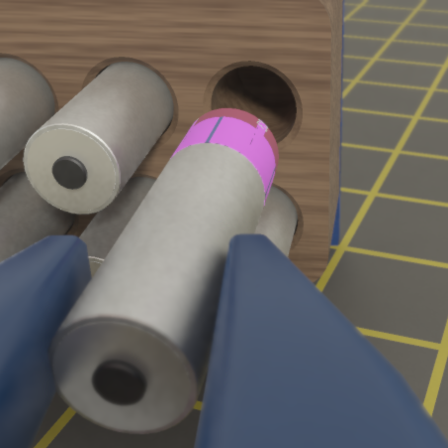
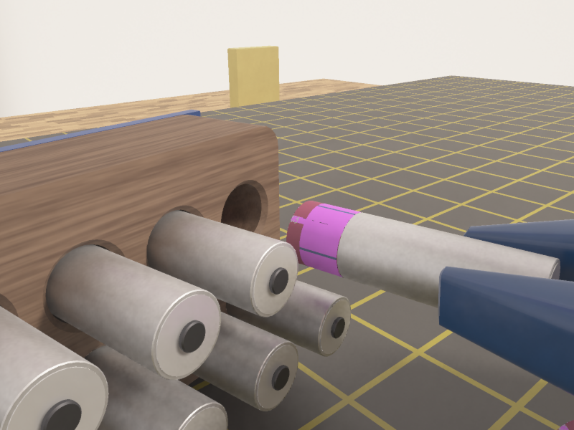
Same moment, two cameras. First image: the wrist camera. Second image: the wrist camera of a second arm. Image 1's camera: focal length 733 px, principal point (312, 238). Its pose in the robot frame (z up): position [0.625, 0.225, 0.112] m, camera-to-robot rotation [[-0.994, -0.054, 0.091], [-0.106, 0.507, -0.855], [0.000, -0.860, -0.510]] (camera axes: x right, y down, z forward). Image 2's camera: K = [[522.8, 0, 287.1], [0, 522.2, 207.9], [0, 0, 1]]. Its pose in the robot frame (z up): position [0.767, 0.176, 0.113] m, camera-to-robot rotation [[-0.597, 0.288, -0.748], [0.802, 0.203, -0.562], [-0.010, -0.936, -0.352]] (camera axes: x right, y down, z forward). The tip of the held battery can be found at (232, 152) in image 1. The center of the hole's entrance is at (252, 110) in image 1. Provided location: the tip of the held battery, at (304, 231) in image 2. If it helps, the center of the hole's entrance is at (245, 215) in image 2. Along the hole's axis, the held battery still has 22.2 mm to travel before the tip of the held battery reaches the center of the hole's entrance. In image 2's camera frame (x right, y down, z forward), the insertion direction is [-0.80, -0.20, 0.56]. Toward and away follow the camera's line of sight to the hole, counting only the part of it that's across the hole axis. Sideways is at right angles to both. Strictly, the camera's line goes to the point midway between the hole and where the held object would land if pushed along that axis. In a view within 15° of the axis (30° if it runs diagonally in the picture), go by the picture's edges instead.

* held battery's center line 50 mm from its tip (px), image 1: (157, 304)
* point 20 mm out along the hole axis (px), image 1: (234, 147)
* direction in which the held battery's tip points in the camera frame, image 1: [0.11, -0.51, 0.86]
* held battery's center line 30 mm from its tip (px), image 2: (400, 258)
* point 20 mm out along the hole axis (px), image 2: (298, 229)
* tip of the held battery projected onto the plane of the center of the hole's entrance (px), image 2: (245, 215)
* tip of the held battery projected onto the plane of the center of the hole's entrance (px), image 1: (252, 111)
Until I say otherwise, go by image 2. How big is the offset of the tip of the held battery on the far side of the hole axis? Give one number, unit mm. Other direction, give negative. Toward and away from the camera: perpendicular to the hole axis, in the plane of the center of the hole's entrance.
0.0
